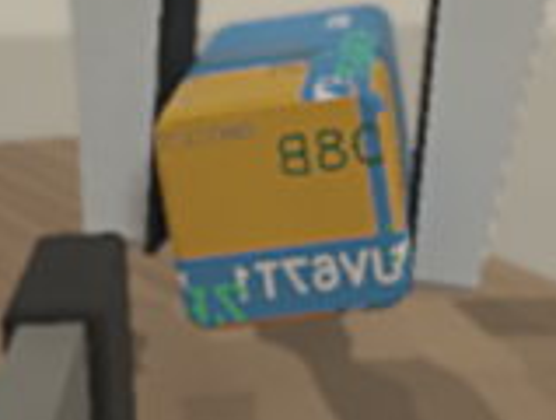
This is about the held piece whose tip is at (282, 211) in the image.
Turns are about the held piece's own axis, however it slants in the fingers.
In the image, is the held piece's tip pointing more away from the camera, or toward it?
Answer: Toward

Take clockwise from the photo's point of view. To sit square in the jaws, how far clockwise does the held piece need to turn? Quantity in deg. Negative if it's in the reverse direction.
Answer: 14
